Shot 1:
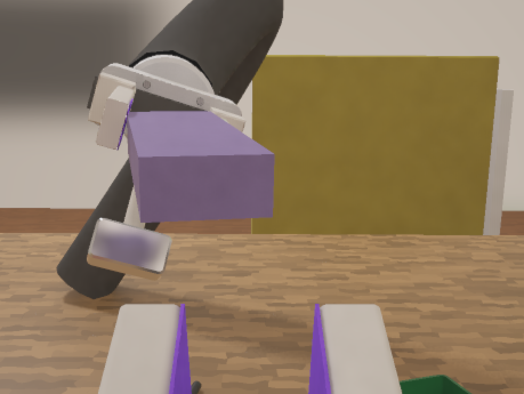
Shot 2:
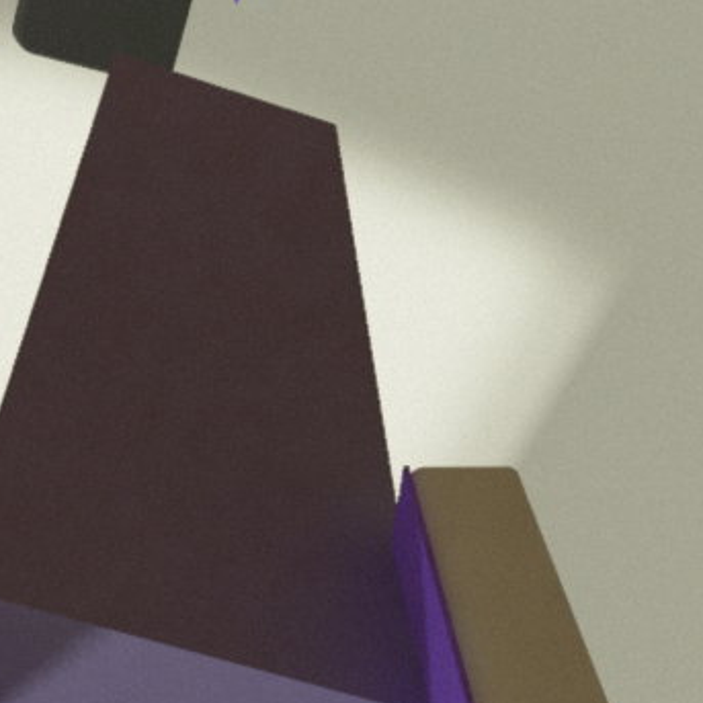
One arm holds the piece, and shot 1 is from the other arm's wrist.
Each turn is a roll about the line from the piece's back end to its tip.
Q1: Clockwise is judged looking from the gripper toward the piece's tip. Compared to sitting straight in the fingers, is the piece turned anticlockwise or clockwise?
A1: clockwise
